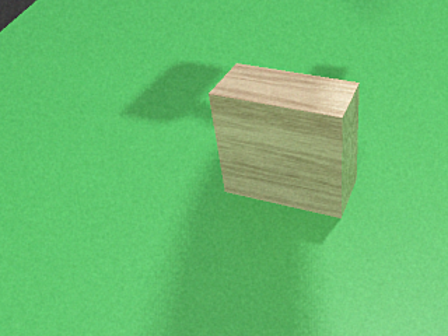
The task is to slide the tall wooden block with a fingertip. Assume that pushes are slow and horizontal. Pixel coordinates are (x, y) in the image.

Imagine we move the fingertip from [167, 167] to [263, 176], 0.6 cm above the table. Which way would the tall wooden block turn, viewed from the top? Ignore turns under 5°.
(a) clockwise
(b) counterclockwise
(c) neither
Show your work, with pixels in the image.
In the image, it goes mostly right.
The center of mass is at [288, 140]. Projected to the push's height, it's at [291, 177].
The push's line passes through the center of mass.
Pushing right, through the center of mass, slides it with almost no turn.
Answer: c
